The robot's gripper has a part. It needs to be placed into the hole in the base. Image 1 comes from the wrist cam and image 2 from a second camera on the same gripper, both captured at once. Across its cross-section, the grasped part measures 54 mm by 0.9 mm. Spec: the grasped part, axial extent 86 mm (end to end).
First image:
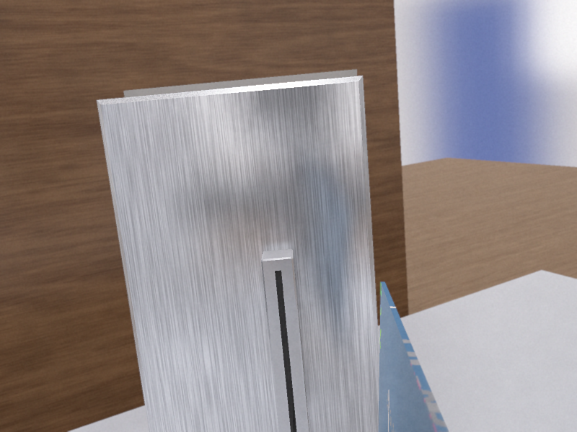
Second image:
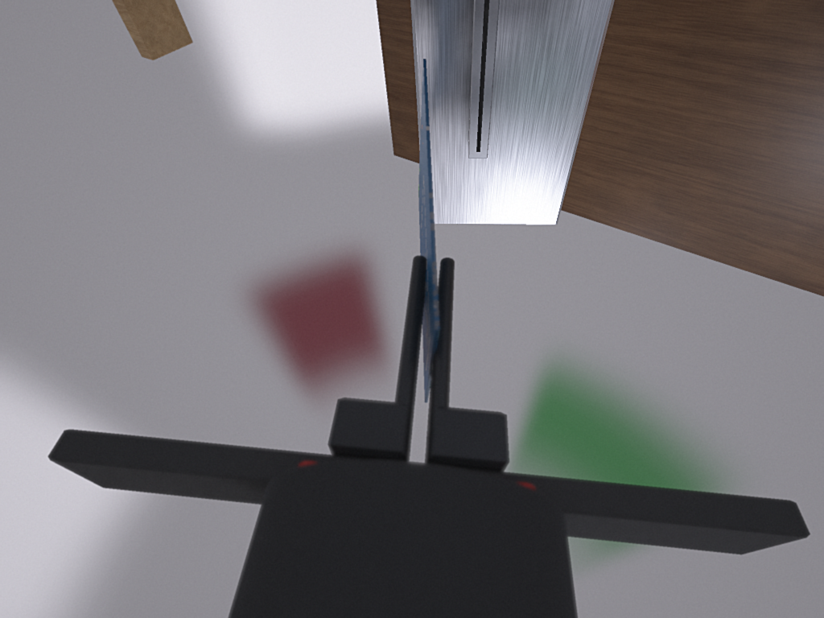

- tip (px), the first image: (380, 405)
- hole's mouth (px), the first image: (287, 368)
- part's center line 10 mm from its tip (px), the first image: (383, 423)
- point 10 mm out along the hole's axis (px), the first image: (287, 387)
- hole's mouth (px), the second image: (482, 85)
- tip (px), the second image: (421, 135)
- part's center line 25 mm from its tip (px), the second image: (423, 190)
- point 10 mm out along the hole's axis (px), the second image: (482, 97)
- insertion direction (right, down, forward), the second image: [0.09, -0.78, 0.61]
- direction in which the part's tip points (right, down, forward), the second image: [-0.02, -0.89, 0.46]
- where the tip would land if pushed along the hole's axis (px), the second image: (427, 97)
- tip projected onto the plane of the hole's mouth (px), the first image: (364, 348)
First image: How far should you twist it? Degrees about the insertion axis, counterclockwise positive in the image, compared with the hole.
+5
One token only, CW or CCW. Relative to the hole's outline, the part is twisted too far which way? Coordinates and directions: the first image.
CW
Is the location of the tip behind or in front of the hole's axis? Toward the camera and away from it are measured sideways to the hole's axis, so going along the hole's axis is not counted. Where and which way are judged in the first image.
in front
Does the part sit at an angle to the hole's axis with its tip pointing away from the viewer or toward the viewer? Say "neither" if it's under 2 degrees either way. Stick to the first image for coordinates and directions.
away
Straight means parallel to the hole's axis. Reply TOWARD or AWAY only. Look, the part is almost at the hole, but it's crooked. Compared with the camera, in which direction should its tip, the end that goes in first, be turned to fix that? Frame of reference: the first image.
TOWARD
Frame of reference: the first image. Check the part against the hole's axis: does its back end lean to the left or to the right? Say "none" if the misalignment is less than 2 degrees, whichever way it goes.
left
